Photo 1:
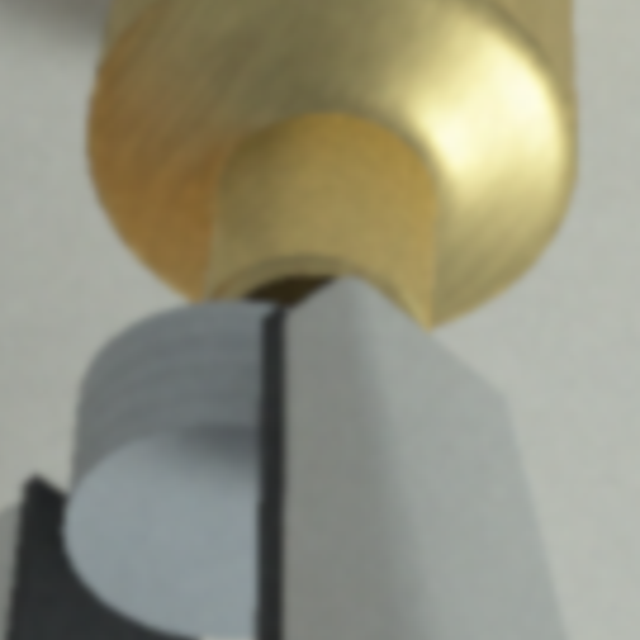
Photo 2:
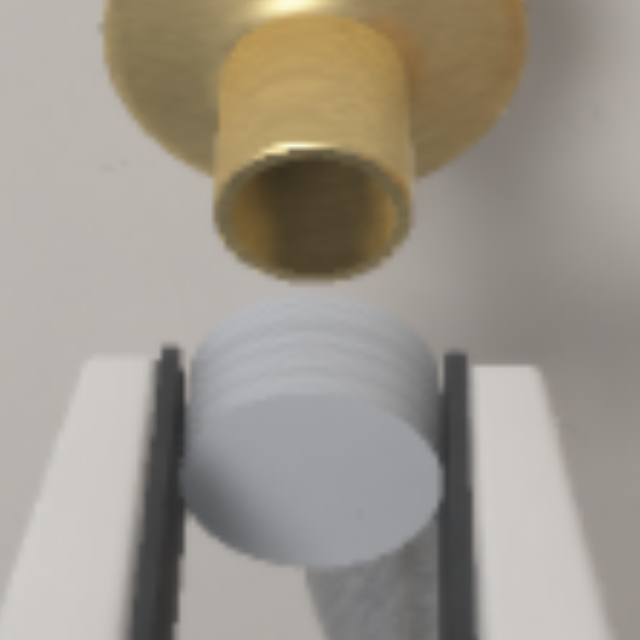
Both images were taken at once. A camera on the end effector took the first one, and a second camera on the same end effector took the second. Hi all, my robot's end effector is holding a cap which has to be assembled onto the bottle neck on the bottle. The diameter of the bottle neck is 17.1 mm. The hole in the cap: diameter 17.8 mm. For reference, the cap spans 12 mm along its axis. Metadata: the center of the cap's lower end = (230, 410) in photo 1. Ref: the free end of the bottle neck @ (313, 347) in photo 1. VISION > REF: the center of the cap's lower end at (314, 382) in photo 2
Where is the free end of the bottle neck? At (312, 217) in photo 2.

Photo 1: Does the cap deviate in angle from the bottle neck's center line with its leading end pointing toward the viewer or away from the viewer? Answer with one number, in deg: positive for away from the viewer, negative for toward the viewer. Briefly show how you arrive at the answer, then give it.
Leading end at (230, 410)
10 mm back along its center line: (226, 518)
If it were straight, that would be at (217, 514)
The difference has a component of 3.5 px away from the viewer
At about 10.7 px/mm, that's 3.5 / 10.7 = 0.3 mm
Its tail end leans asin(0.3 / 10) = 2° that way, so its leading end points toward the viewer
Final answer: -2
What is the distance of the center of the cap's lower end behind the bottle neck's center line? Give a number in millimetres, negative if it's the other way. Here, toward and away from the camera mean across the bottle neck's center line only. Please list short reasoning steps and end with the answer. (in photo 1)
Photo 1: leading end at (230, 410), bottle neck at (313, 347)
Photo 2: leading end at (314, 382), bottle neck at (312, 217)
Let g be the gap along the axis, d the offset away from photo 1's camera, and s the offset to the right in photo 1
s ≈ -5.4 mm
In photo 1 it looks 4.8 mm out along the axis: 0.66 g + 0.75 d + 0.02 s = 4.8
In photo 2 it looks 13.8 mm out along the axis: 0.7 g - 0.48 d - 0.53 s = 13.8
Solving: g = 12.5 mm, d = -4.5 mm
Final answer: -4.5
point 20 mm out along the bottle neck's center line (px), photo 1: (296, 543)
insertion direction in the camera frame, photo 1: [0.06, -0.66, 0.75]
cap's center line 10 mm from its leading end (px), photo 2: (311, 470)
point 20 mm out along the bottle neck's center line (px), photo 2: (310, 395)
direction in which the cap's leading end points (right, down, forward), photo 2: [0.00, -0.69, 0.72]
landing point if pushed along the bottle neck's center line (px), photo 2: (315, 275)
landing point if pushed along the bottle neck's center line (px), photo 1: (244, 292)
